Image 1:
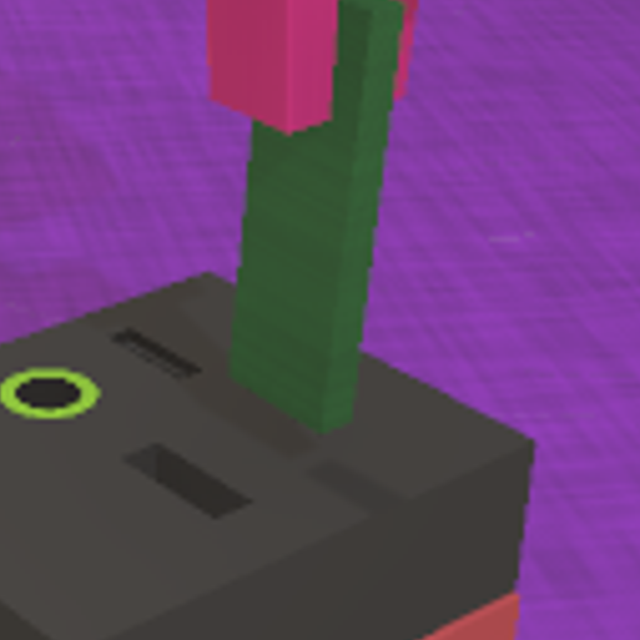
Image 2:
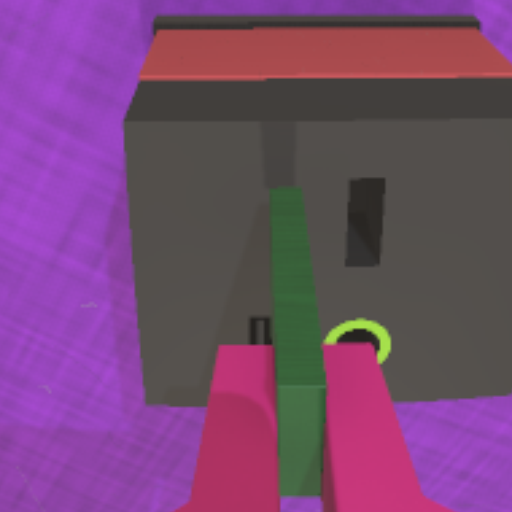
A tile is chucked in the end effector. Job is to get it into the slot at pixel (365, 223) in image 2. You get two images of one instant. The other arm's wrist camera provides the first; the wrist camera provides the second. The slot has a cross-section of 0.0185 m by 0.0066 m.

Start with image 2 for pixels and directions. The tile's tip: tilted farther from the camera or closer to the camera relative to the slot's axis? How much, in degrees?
farther, 3°
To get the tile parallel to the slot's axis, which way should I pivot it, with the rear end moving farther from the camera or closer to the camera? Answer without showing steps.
farther
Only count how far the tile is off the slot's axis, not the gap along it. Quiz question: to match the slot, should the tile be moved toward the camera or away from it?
Away from it
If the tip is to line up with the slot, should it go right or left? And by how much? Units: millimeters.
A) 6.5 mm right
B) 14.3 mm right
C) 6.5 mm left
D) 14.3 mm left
B
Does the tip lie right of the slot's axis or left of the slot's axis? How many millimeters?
left, 14.3 mm
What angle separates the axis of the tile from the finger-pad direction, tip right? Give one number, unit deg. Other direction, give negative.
0
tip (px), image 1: (288, 400)
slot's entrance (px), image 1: (185, 479)
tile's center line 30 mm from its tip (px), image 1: (311, 190)
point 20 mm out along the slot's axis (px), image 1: (191, 341)
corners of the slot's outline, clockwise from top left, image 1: (119, 458), (157, 442), (254, 502), (214, 519)
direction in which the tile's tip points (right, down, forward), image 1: [-0.03, 0.87, 0.49]
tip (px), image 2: (285, 233)
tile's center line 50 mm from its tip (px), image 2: (298, 412)
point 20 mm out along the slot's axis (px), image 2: (379, 280)
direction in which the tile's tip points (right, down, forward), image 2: [0.00, -0.24, 0.97]
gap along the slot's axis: 7.7 mm
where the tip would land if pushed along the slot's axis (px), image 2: (283, 212)
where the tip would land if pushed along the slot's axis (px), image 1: (284, 451)
